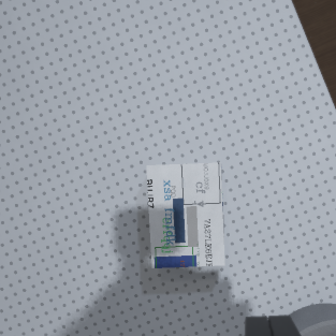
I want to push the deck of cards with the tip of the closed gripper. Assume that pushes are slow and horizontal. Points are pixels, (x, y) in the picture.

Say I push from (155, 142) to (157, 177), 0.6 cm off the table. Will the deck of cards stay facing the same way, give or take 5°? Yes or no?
No
